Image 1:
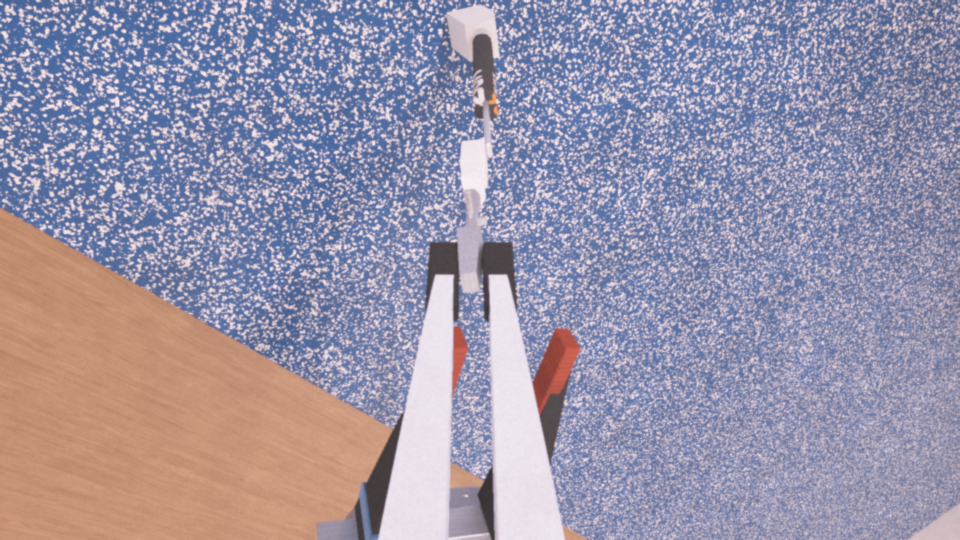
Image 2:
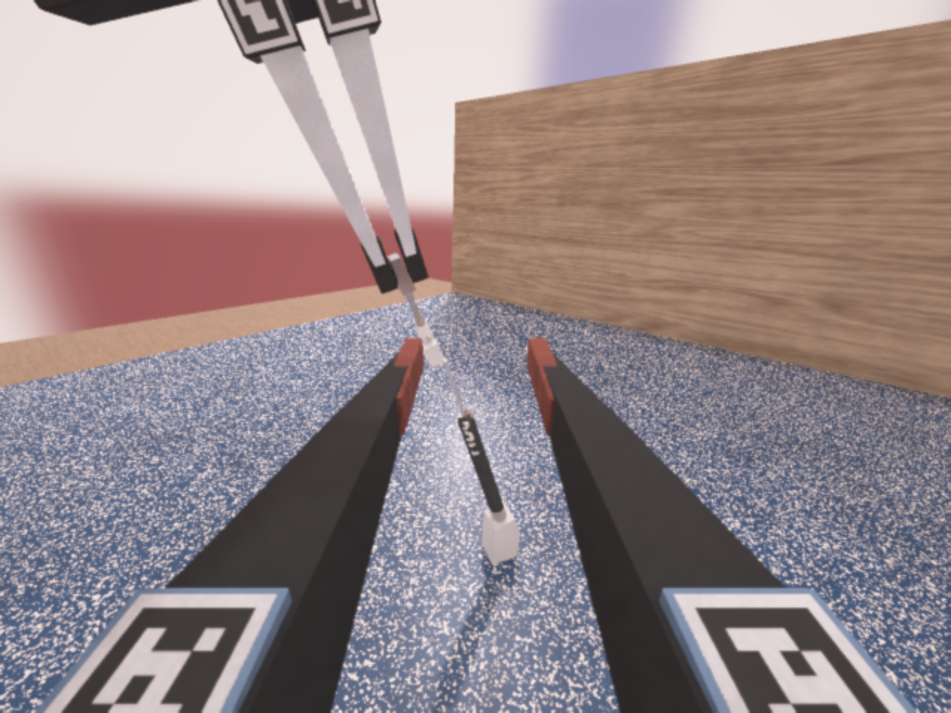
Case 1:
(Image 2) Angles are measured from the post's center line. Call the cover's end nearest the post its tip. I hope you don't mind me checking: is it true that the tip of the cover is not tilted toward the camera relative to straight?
Yes
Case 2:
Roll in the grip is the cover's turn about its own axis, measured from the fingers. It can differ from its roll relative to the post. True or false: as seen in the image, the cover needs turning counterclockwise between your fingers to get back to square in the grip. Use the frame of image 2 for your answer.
False
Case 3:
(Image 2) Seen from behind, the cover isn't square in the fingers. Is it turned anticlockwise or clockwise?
anticlockwise
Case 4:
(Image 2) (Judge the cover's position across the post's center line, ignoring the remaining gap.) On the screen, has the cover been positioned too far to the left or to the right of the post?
It has been positioned too far to the left.
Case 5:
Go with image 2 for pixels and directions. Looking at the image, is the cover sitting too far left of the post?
Yes
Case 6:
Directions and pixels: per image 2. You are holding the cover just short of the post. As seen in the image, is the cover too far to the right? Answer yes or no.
No
